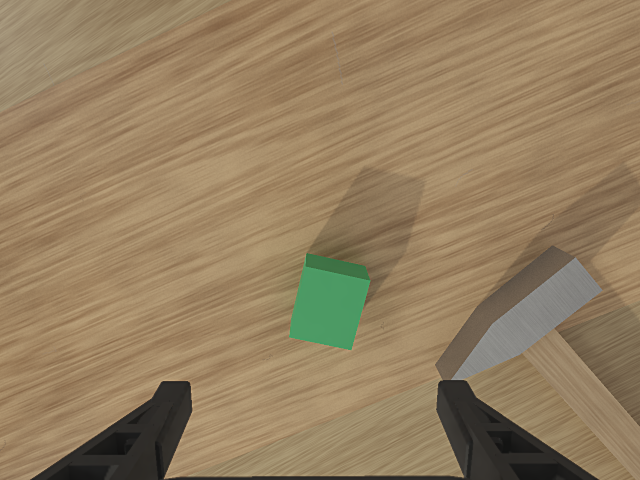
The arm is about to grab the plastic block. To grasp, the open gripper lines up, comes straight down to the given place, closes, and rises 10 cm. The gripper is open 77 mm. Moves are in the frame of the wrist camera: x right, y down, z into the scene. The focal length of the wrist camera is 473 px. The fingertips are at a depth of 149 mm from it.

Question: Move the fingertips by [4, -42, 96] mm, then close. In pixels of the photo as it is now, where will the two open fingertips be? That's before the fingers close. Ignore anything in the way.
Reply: [250, 253] and [399, 253]

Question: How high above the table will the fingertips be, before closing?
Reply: 9 mm

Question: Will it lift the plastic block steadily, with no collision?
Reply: No

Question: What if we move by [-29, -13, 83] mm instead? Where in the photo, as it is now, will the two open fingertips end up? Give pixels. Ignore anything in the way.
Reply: [178, 314] and [336, 314]

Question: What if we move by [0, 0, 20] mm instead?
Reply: [207, 378] and [423, 377]

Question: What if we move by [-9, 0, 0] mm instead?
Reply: [162, 396] and [407, 396]

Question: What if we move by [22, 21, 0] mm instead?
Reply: [262, 463] and [506, 462]

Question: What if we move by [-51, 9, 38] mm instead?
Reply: [88, 388] and [283, 387]

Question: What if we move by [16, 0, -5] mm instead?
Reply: [242, 401] and [494, 401]

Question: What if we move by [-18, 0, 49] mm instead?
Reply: [180, 357] and [364, 357]
